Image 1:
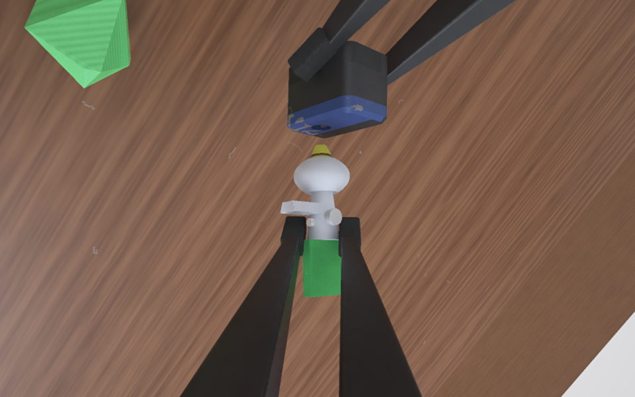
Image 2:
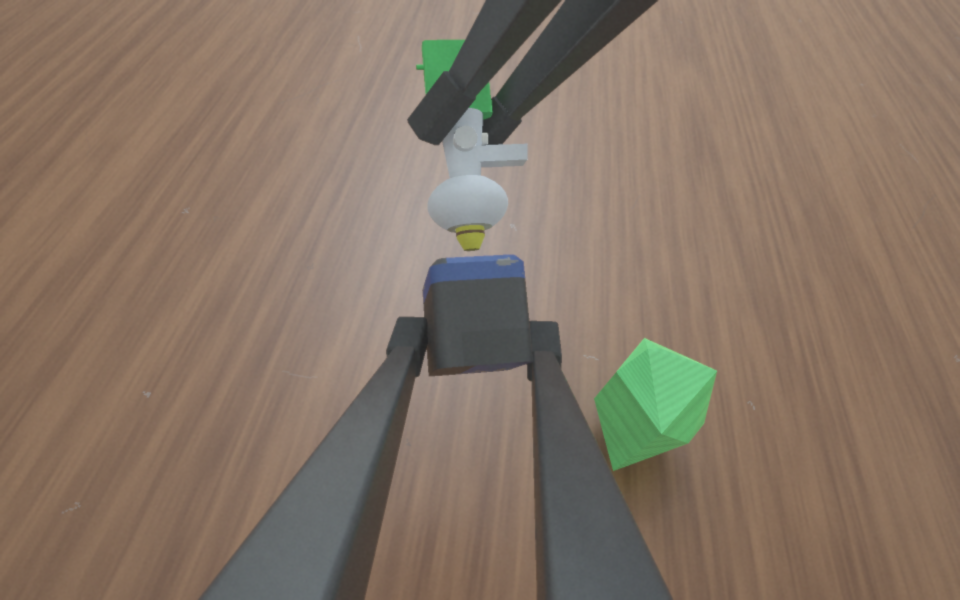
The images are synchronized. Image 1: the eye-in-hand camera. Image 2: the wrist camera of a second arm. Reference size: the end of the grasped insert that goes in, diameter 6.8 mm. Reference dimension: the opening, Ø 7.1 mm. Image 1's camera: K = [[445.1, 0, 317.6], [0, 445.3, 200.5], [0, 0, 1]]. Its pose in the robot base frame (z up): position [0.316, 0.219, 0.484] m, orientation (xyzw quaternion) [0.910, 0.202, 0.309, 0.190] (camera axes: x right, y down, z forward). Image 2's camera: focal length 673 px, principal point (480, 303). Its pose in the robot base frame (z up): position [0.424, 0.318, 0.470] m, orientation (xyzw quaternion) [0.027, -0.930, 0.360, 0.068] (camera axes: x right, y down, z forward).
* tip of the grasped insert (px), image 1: (320, 145)
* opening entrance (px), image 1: (321, 127)
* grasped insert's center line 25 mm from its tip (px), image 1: (322, 217)
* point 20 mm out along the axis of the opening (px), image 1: (319, 184)
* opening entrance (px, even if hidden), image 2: (478, 273)
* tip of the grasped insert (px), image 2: (471, 249)
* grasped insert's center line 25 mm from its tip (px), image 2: (462, 147)
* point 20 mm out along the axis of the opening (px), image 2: (471, 192)
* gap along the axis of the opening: 0.61 cm
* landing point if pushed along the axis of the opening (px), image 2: (473, 274)
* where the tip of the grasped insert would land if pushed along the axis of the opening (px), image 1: (321, 128)
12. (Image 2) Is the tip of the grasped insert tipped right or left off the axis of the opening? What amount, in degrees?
0°
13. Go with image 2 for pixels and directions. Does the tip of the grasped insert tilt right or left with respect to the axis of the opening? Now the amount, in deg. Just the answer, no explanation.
0°
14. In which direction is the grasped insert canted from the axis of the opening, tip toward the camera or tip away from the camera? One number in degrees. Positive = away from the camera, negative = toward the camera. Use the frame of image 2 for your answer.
3
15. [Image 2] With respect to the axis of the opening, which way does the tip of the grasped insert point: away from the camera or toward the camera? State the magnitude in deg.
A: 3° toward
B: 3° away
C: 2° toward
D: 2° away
B
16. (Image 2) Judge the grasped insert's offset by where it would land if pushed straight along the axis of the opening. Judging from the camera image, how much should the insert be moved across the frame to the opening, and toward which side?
1.1 mm toward the right
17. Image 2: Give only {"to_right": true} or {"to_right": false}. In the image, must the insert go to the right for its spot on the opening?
{"to_right": true}
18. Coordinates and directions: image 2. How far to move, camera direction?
0.8 mm toward the camera.
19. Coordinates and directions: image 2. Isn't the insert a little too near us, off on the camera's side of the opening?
No
